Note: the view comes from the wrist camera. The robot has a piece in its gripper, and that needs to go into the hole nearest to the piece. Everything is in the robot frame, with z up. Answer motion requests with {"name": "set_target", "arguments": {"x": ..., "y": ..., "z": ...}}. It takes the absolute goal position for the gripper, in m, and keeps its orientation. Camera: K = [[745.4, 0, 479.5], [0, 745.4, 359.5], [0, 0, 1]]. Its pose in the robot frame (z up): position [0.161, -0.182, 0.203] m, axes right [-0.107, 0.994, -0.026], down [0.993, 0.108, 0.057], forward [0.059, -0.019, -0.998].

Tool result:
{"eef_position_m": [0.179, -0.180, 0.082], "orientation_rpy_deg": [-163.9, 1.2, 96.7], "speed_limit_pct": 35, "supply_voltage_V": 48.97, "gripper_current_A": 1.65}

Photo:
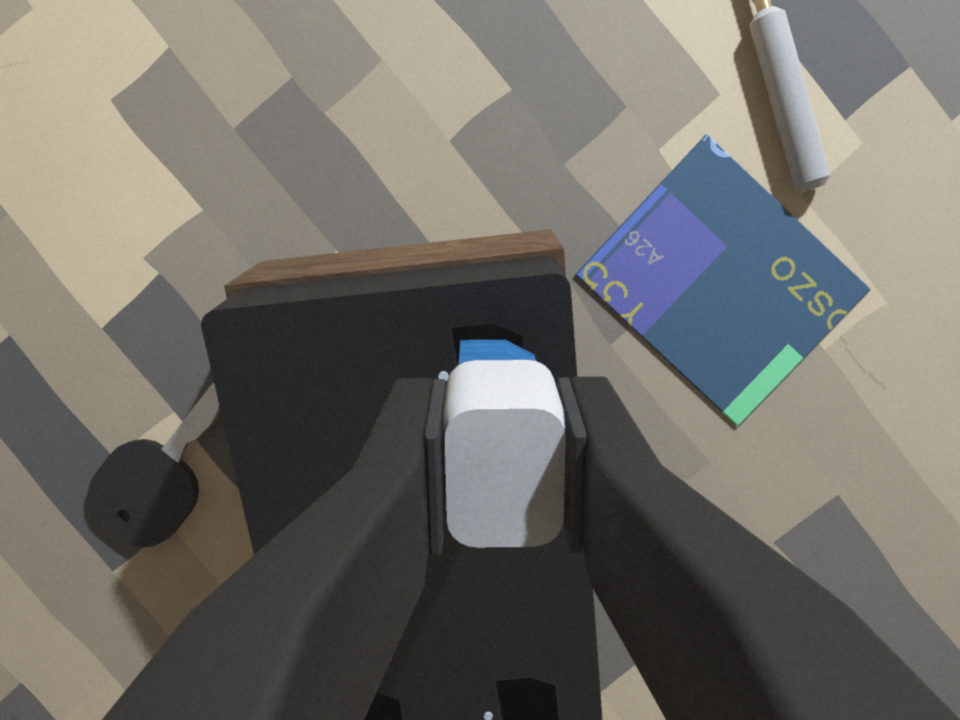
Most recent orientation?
[-163.9, 1.2, 96.7]

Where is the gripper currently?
[0.179, -0.180, 0.082]

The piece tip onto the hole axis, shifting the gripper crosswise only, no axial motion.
{"name": "set_target", "arguments": {"x": 0.179, "y": -0.181, "z": 0.082}}
